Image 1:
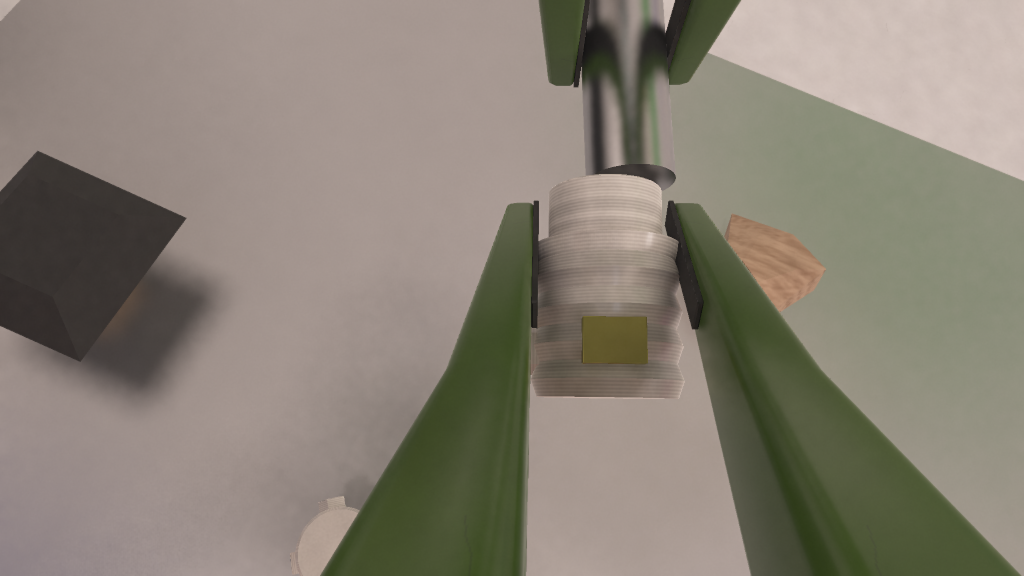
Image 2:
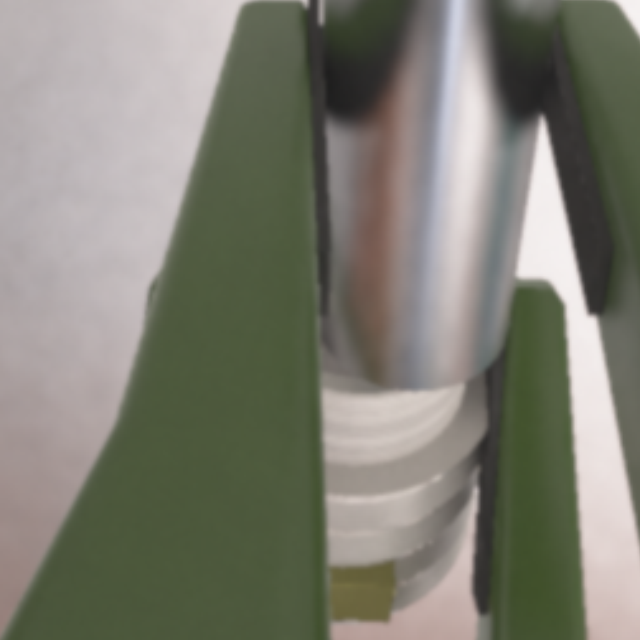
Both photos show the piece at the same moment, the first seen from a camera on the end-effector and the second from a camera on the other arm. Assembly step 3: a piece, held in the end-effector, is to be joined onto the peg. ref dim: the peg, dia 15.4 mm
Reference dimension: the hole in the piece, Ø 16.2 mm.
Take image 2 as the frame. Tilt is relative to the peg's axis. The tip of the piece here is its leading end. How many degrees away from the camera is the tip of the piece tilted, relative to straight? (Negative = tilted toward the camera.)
-3.3°
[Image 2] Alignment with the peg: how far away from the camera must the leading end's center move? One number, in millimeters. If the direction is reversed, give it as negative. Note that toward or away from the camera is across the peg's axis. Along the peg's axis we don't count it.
-2.3
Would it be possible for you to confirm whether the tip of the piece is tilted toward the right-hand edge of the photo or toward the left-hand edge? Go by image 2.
It is tilted toward the right-hand edge.
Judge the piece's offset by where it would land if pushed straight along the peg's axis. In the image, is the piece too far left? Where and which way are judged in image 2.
Yes
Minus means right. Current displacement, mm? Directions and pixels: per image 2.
4.4 mm
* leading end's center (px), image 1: [604, 192]
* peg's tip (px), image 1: [630, 182]
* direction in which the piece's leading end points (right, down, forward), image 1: [0.02, -0.99, 0.17]
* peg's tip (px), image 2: [411, 315]
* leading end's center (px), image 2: [357, 296]
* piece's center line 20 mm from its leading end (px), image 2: [344, 428]
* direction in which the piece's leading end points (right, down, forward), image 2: [-0.01, -0.63, -0.78]
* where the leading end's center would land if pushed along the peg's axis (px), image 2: [358, 290]
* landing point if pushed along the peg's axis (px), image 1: [604, 188]
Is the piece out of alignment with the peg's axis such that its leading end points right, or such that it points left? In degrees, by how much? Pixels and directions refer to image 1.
2.0 degrees right
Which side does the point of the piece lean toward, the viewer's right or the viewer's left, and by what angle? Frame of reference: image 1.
The viewer's right, 2.0°
